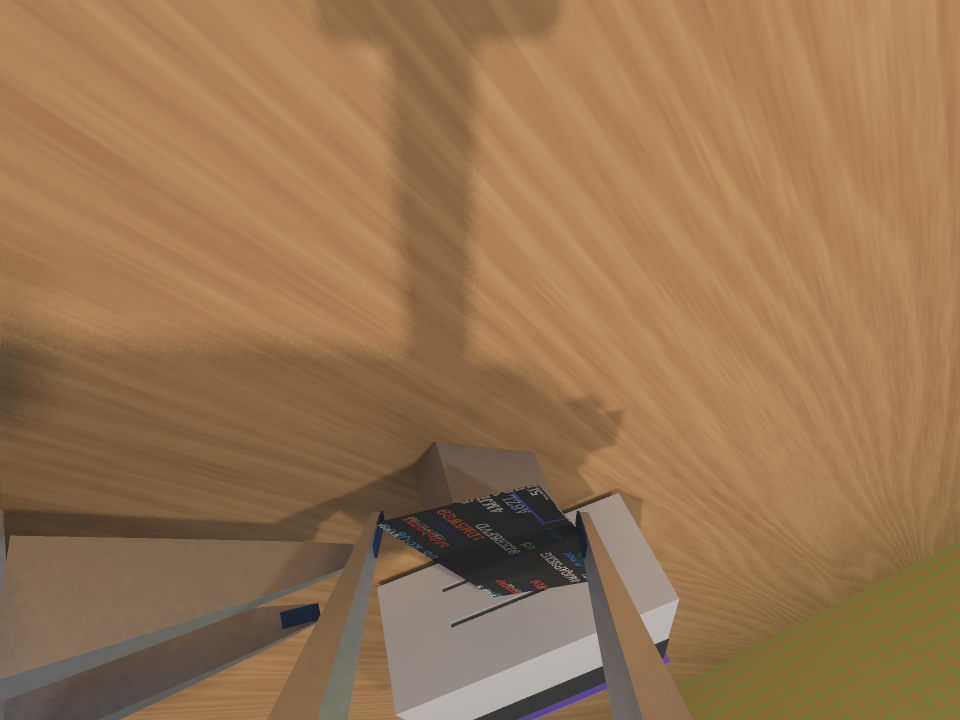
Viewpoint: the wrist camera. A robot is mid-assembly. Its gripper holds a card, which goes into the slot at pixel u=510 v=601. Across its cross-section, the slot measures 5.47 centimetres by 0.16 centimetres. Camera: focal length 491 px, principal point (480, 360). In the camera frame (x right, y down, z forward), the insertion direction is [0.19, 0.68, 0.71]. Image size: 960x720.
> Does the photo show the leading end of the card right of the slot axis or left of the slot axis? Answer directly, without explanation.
Right

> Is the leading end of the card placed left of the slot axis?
No

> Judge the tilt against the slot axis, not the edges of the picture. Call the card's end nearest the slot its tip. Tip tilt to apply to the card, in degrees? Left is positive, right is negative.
+15°

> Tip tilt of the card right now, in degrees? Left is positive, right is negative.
-15°

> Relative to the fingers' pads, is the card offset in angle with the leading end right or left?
Right

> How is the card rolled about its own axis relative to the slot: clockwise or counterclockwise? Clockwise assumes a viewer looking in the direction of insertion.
Clockwise

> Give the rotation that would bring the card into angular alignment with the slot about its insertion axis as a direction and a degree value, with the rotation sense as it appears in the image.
anticlockwise 17 deg
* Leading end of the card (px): (553, 586)
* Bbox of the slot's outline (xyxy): [451, 577, 567, 626]
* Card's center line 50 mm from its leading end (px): (502, 546)
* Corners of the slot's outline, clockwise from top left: (451, 622), (566, 577), (567, 580), (452, 626)
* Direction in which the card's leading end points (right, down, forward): [0.45, 0.59, 0.67]
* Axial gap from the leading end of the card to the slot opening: 12.3 mm
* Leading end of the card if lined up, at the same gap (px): (505, 591)
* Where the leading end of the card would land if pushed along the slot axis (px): (556, 596)
